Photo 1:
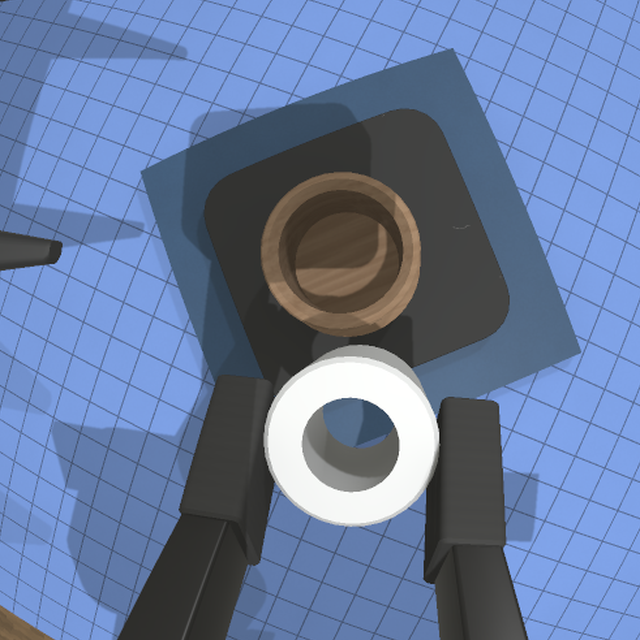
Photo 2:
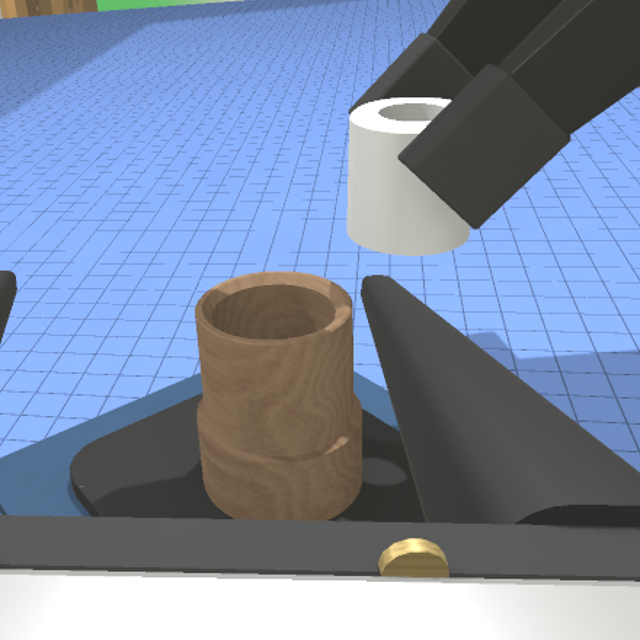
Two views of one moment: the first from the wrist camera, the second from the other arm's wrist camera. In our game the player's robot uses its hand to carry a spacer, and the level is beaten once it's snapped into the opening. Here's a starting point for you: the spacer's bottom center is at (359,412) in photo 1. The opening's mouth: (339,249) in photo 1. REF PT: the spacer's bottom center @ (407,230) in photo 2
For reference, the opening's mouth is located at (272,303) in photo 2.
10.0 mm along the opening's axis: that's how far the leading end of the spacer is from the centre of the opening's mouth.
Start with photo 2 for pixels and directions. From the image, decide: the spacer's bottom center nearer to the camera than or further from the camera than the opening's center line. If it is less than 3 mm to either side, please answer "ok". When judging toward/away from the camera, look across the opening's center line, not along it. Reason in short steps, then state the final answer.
Bottom at (407,230), opening at (272,303)
Gap along the axis ≈ 10.0 mm
Pushed straight in, it lands at (405,271)
Its miss has a component of 31.2 px further from the camera
Scale that way ≈ 2.02 px/mm
Offset = 31.2 / 2.02 = 15.4 mm
=> further
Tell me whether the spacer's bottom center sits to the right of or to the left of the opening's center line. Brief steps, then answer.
Bottom at (407,230), opening at (272,303)
Gap along the axis ≈ 10.0 mm
Pushed straight in, it lands at (405,271)
Its miss has a component of 133.6 px to the right
Scale that way ≈ 4.59 px/mm
Offset = 133.6 / 4.59 = 29.1 mm
=> right
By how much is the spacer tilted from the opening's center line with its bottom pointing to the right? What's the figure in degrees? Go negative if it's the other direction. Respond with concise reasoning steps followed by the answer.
Bottom at (407,230)
20 mm back along its center line: (412,143)
If it were straight, that would be at (409,143)
The difference has a component of 2.7 px to the right
At about 4.92 px/mm, that's 2.7 / 4.92 = 0.5 mm
Its upper end leans asin(0.5 / 20) = 1° that way, so its bottom points to the left
=> -1
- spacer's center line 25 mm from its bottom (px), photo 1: (351,442)
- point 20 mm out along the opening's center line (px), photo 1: (332,234)
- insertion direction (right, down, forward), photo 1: [-0.04, -0.03, 1.00]
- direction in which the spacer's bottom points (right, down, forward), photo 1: [-0.02, -0.05, 1.00]
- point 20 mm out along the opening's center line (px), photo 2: (268,218)
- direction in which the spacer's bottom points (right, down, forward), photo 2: [0.07, 0.89, 0.44]
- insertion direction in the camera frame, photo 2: [0.10, 0.90, 0.43]
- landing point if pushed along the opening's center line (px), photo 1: (361,404)
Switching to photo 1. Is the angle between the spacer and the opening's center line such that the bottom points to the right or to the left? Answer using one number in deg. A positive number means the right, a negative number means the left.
1
